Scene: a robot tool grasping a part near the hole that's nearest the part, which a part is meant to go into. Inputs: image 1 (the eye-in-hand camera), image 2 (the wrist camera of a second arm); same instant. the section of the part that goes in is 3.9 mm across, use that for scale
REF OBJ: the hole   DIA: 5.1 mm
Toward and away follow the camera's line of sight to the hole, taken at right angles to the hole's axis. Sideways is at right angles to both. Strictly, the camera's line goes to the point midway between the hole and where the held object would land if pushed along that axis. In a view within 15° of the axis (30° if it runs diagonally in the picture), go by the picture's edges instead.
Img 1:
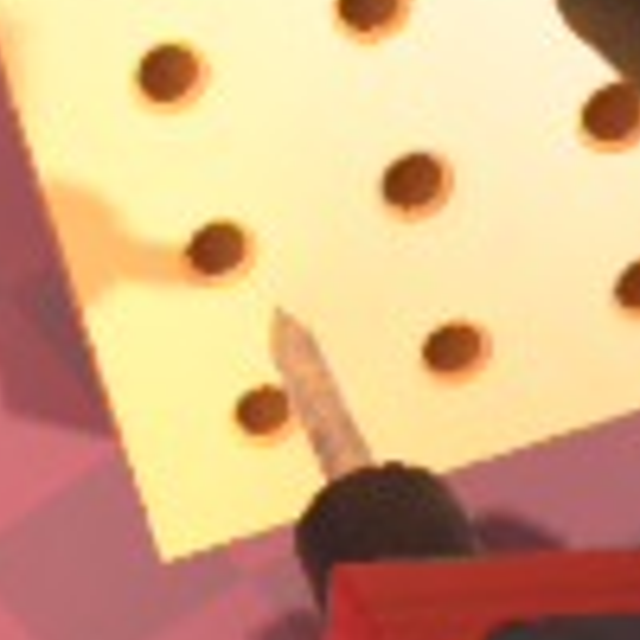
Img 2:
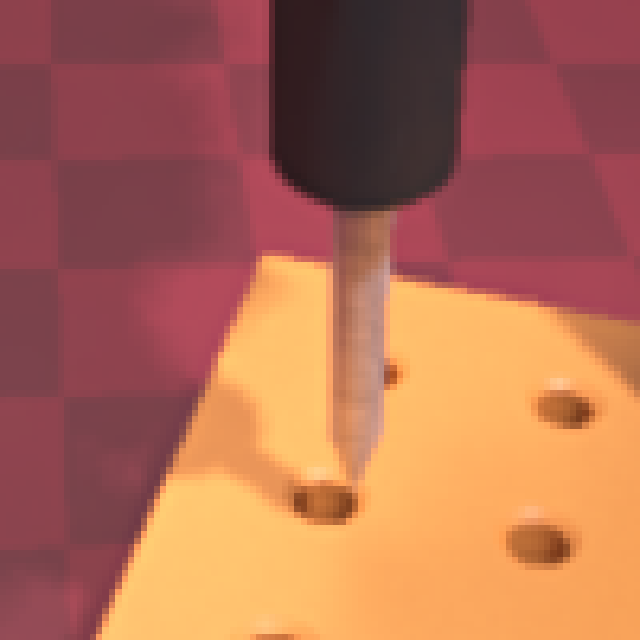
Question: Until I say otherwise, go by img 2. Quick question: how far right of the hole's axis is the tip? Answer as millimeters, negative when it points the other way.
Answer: 2
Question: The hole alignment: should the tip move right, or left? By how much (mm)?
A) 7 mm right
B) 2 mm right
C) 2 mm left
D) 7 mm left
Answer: C
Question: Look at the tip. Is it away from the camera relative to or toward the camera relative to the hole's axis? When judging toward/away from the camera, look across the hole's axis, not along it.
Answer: toward
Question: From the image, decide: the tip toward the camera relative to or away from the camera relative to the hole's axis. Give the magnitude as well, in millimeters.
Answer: 4 mm toward
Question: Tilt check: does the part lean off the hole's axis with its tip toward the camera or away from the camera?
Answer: away
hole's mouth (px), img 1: (219, 252)
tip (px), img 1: (275, 308)
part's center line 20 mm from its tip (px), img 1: (336, 441)
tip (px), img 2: (353, 486)
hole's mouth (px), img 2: (326, 495)
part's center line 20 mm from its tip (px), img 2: (360, 285)
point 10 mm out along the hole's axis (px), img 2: (334, 397)
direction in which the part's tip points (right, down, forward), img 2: [-0.06, 0.71, 0.70]
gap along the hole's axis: 5 mm
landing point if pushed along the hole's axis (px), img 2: (348, 536)
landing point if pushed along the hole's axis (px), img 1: (260, 282)
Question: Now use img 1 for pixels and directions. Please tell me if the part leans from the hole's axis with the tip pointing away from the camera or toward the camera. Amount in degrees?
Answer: 5.0 deg toward
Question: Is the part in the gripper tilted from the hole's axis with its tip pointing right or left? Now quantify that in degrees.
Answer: 2.7 deg right
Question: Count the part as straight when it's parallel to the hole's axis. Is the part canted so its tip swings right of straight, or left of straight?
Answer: Right
